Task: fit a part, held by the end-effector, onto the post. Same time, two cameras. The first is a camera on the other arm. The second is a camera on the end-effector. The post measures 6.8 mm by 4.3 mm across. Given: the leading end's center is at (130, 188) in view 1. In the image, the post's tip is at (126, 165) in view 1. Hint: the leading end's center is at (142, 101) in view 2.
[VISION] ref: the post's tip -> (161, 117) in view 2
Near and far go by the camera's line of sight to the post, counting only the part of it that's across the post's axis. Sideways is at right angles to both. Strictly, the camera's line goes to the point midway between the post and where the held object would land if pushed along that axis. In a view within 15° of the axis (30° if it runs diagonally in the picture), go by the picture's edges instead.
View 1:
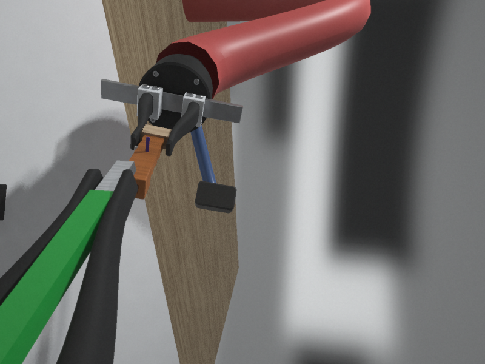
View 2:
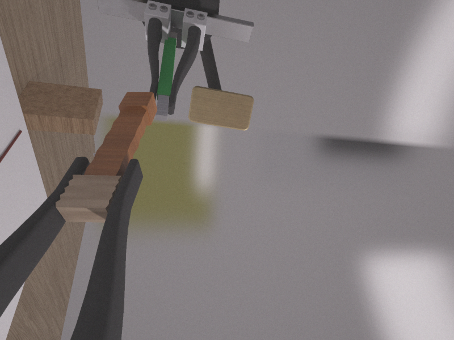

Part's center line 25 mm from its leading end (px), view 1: (142, 163)
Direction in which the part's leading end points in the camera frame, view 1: [0.05, 0.50, -0.86]
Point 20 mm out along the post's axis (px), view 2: (158, 142)
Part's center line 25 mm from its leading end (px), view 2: (127, 130)
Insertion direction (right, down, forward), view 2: [-0.05, -0.80, 0.60]
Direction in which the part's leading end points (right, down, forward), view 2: [0.06, -0.70, 0.71]
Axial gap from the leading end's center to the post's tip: 0.0131 m
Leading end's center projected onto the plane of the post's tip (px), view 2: (145, 85)
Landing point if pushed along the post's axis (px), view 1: (118, 206)

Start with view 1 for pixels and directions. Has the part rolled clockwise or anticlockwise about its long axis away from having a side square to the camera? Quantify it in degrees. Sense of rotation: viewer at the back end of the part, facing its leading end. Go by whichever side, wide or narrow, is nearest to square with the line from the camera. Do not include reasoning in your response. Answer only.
19 degrees clockwise

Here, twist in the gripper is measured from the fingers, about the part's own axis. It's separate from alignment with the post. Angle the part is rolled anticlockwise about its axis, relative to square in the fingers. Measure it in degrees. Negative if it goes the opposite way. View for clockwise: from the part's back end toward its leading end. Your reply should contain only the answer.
+1

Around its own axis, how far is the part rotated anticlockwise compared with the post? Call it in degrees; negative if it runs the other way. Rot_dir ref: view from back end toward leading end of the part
+13

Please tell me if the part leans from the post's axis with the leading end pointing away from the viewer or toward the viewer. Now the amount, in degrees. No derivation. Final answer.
10 degrees toward

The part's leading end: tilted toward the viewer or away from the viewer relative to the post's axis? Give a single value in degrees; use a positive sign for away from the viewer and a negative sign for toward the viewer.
-10

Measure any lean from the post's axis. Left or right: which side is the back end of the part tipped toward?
Left

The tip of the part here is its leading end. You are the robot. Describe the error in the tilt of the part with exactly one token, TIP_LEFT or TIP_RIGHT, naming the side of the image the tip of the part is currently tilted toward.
TIP_RIGHT

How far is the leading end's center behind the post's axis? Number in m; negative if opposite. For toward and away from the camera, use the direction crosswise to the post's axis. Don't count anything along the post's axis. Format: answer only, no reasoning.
+0.0230

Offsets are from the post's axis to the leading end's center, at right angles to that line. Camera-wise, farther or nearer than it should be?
Farther

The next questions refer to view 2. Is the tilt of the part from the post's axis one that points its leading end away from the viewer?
Yes

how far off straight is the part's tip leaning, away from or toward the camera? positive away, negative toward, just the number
+6°
